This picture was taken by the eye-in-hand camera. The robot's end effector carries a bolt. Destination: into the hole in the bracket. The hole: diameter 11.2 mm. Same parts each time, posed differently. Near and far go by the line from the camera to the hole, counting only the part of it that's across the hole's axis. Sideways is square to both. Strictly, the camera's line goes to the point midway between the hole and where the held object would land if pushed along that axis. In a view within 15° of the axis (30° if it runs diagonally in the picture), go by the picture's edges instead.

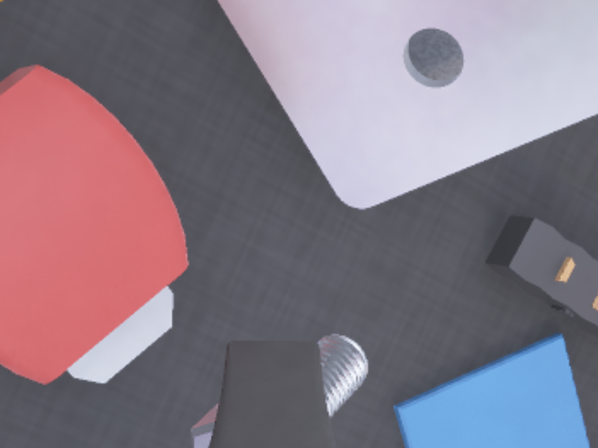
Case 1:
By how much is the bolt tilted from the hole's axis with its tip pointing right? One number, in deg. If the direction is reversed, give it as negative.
+9
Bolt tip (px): x=341, y=360
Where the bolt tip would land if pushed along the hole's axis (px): x=426, y=202
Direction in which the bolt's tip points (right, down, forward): [0.44, -0.48, 0.76]
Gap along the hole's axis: 53.4 mm

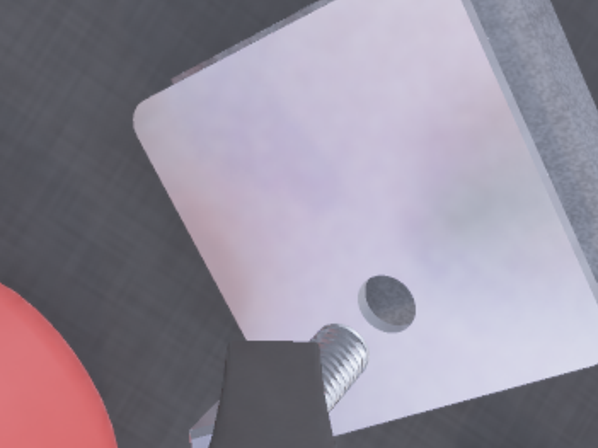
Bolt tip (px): x=343, y=348
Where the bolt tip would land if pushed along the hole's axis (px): x=397, y=292
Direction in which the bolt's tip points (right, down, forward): [0.46, -0.54, 0.71]
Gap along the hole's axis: 22.1 mm

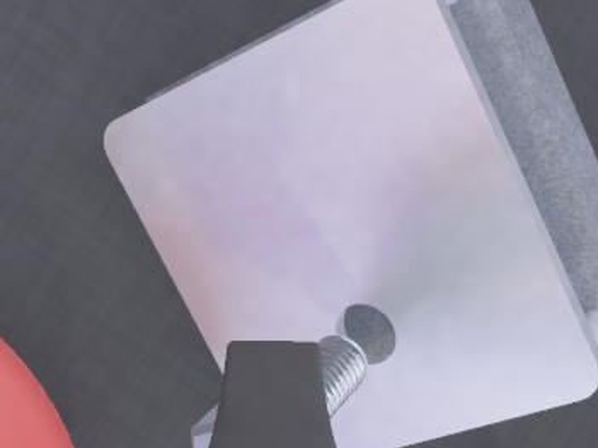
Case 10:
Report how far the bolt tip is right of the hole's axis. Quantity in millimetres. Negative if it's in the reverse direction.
+0.3
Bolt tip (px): x=341, y=360
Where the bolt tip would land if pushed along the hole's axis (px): x=366, y=335
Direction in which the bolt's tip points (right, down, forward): [0.44, -0.48, 0.76]
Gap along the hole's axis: 9.9 mm

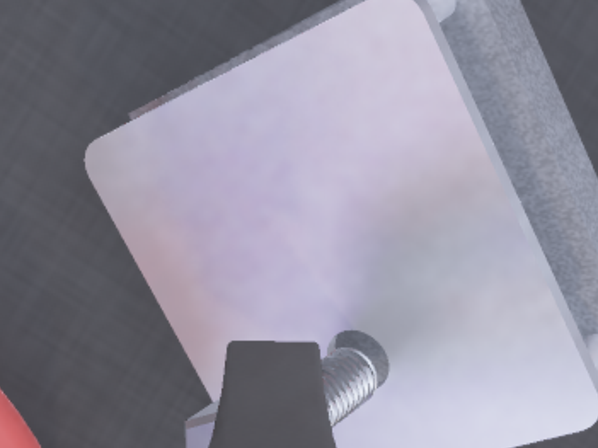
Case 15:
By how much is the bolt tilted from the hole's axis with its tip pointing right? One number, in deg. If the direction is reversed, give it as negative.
+7
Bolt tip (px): x=353, y=374
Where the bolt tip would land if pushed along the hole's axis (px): x=356, y=370
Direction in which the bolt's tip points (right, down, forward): [0.54, -0.40, 0.74]
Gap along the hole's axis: 1.4 mm

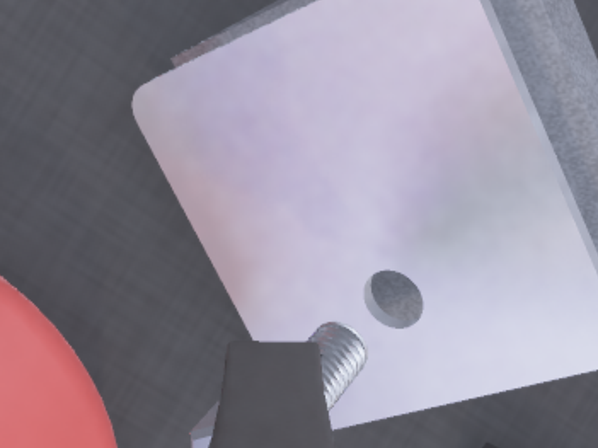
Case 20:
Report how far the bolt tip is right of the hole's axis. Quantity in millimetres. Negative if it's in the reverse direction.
-1.2
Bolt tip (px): x=342, y=346
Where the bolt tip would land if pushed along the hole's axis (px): x=385, y=297
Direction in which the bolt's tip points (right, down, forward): [0.44, -0.55, 0.71]
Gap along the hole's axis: 17.6 mm

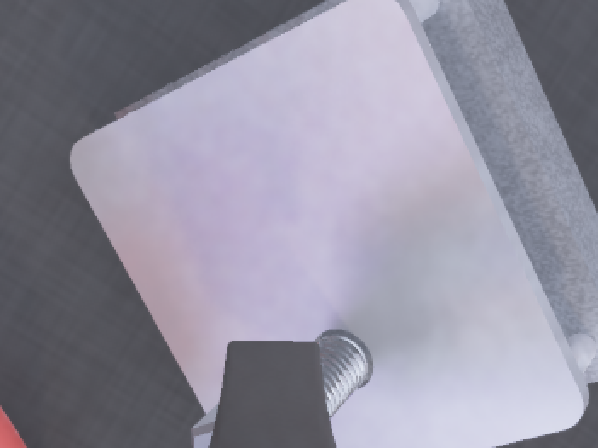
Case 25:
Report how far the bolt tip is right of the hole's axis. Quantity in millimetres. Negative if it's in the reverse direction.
0.0
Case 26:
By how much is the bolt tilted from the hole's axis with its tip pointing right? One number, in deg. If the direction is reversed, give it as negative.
0
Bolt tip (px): x=341, y=360
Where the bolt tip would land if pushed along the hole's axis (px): x=342, y=360
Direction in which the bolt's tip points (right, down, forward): [0.44, -0.48, 0.76]
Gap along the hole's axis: 0.2 mm
